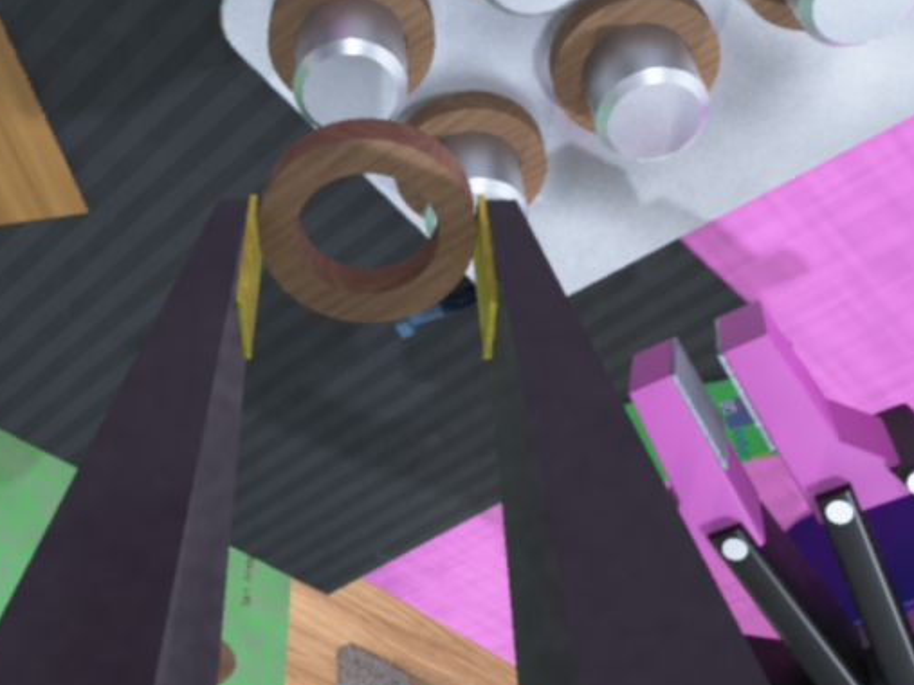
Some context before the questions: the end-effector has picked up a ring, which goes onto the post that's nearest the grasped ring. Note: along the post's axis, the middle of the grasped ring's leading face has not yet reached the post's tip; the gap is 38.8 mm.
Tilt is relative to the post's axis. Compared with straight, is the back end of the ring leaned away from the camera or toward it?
Toward the camera

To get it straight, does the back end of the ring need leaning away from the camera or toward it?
Away from the camera
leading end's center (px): (368, 212)
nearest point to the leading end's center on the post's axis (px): (347, 222)
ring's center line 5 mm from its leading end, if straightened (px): (368, 231)

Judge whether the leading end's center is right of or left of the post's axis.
right

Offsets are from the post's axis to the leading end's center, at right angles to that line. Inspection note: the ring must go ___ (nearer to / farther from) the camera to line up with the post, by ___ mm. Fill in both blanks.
Farther from, 2.4 mm
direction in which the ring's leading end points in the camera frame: [0.03, -0.55, 0.83]
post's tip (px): (350, 95)
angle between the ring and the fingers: 8°
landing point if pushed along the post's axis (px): (367, 84)
